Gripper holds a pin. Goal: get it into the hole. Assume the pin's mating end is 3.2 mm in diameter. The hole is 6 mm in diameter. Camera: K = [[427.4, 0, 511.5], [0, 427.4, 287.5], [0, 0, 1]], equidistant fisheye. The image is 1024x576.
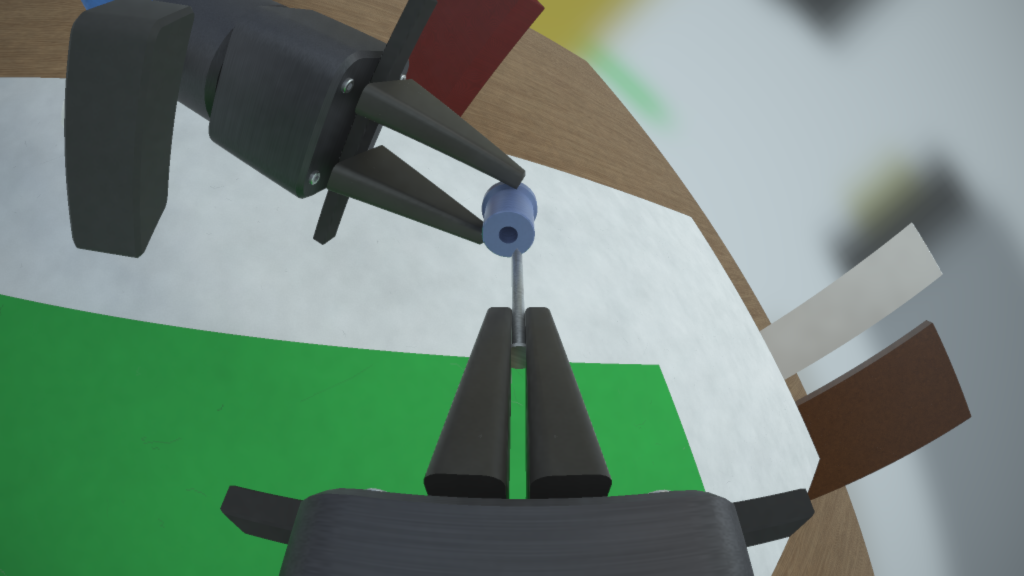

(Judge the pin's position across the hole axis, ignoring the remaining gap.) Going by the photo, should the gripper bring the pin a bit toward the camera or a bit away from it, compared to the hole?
A bit toward the camera, 3.8 mm.
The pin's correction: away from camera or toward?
Toward the camera.
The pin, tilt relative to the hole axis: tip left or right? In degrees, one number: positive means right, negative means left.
-1
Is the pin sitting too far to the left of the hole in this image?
No
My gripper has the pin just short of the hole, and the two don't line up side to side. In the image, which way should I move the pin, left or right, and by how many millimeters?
Left, 2.8 mm
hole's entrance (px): (508, 235)
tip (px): (516, 248)
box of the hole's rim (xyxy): [498, 226, 517, 243]
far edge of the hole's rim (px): (508, 243)
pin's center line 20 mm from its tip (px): (517, 285)
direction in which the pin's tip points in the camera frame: [0.00, -0.57, 0.82]
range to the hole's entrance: 13.2 cm
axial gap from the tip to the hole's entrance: 1.7 mm
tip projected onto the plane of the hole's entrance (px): (516, 245)
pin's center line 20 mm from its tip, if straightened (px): (516, 285)
